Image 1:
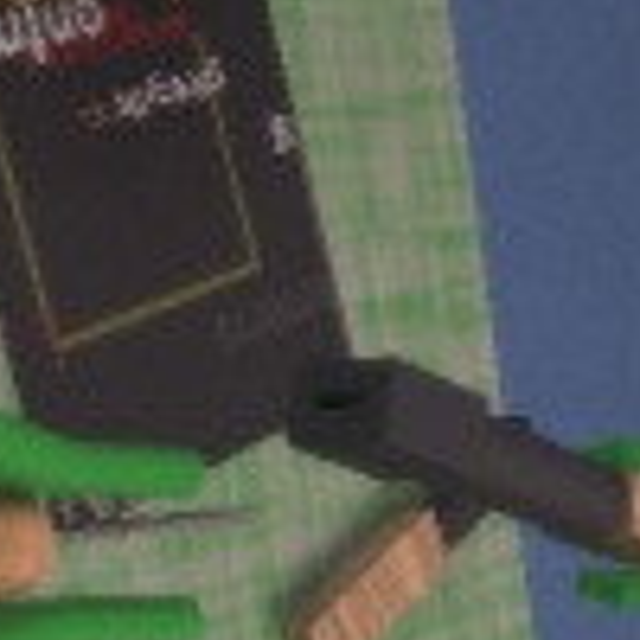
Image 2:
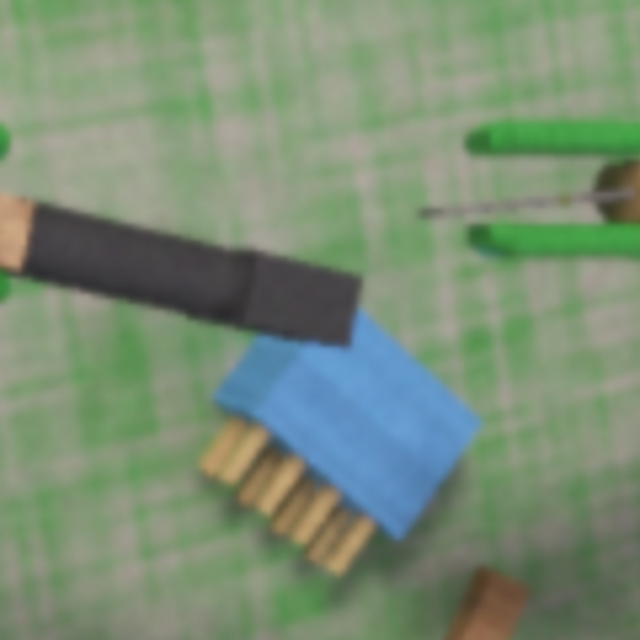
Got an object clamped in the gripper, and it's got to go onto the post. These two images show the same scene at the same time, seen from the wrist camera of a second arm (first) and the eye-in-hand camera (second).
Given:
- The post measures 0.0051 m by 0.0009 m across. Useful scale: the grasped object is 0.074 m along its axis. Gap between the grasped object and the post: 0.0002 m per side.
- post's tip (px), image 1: (229, 515)
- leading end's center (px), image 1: (338, 400)
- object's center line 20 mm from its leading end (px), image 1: (486, 461)
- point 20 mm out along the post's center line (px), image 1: (381, 499)
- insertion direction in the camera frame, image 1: [-0.54, 0.04, -0.84]
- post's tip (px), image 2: (431, 212)
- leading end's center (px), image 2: (326, 309)
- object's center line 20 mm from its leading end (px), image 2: (154, 269)
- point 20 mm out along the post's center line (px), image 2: (258, 229)
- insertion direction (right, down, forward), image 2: [0.90, -0.07, 0.43]
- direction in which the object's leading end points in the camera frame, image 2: [0.84, 0.23, 0.49]
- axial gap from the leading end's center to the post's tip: 13.5 mm
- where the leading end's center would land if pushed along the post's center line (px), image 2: (441, 295)
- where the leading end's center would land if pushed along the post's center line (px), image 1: (232, 405)
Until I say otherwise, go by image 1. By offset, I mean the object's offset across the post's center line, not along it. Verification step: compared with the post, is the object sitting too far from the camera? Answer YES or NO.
NO
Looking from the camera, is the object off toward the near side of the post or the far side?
Near side
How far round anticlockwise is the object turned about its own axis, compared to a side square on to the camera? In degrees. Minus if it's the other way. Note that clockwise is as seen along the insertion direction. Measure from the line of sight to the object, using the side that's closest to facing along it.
-19
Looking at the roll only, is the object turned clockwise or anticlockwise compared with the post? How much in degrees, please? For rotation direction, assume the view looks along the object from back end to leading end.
1° clockwise
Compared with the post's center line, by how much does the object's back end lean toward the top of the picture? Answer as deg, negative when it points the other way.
-18
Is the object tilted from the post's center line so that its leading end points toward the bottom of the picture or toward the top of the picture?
up
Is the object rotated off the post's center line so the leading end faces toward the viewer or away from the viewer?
away
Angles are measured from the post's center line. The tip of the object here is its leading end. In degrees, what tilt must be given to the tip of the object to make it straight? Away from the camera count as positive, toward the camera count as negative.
-5°
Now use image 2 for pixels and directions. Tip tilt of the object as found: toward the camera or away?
As found, the tip is tilted 7° away from the camera.
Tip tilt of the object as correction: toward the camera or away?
As correction, the tip should be tilted 7° toward the camera.
